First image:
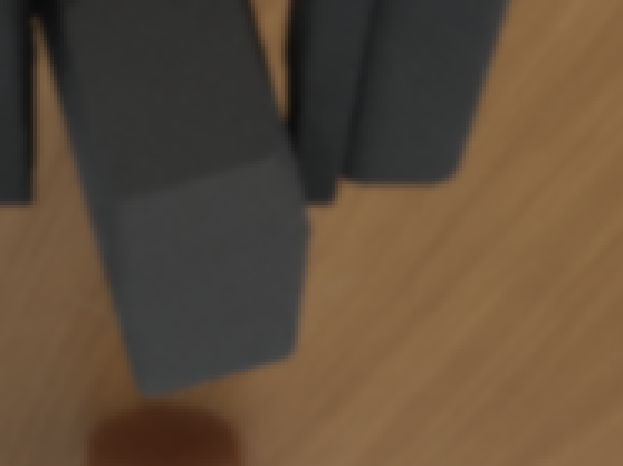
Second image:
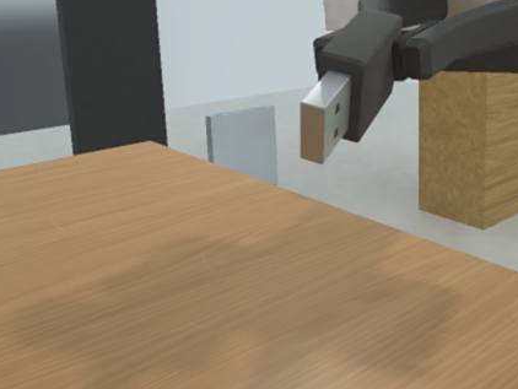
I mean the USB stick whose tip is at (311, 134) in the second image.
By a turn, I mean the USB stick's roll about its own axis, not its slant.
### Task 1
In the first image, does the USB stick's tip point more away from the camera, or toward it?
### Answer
away

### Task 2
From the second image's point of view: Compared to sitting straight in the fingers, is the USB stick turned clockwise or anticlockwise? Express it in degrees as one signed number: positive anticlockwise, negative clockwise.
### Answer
-15
